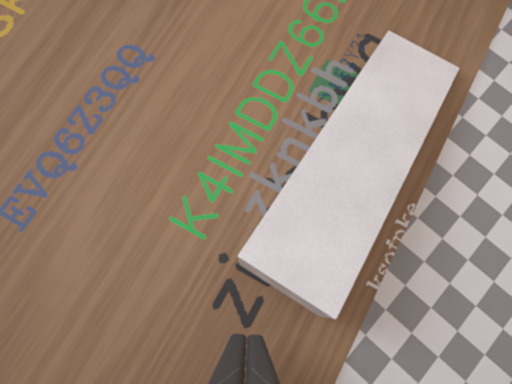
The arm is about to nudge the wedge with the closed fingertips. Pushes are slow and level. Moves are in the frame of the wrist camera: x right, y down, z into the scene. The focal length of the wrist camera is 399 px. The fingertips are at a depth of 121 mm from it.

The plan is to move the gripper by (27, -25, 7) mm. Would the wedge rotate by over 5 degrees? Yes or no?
Yes

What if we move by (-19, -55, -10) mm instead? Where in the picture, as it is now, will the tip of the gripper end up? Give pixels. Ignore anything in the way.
(179, 165)

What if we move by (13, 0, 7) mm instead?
(285, 340)
